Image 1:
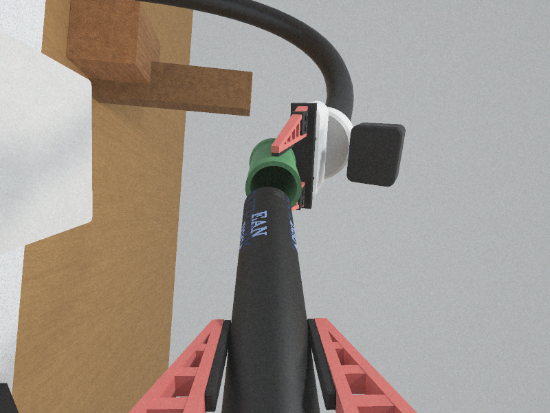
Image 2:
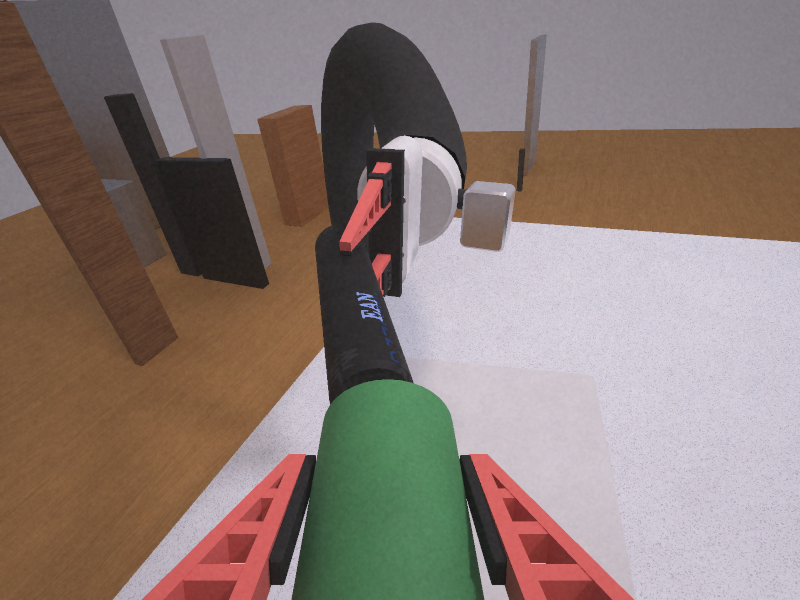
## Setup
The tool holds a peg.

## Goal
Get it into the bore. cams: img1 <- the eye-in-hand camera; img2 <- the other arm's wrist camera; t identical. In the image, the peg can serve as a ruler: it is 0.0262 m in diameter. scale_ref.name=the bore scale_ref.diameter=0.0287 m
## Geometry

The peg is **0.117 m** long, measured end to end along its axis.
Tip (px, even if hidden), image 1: (267, 205)
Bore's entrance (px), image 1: (273, 188)
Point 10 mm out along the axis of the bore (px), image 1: (273, 194)
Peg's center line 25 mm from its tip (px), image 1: (267, 233)
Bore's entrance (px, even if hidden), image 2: (387, 429)
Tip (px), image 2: (373, 397)
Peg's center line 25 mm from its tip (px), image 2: (362, 348)
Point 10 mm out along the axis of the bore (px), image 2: (387, 402)
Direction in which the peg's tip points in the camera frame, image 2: [0.18, 0.50, -0.85]
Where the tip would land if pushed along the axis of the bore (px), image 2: (371, 439)
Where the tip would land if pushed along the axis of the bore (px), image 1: (267, 195)

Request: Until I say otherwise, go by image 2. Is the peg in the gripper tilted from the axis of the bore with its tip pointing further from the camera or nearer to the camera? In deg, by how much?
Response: Further, 1 deg

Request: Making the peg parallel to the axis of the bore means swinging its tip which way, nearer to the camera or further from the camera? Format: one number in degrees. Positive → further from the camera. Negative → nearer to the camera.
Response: -1

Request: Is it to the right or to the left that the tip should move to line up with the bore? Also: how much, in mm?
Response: Right, 4.4 mm

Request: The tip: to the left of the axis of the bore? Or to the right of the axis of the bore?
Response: Left

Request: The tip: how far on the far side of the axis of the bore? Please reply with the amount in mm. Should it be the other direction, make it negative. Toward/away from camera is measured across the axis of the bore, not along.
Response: +3.7

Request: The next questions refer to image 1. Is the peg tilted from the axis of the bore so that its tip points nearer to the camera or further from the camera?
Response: Nearer

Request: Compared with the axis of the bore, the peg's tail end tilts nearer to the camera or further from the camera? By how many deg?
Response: Further, 11 deg
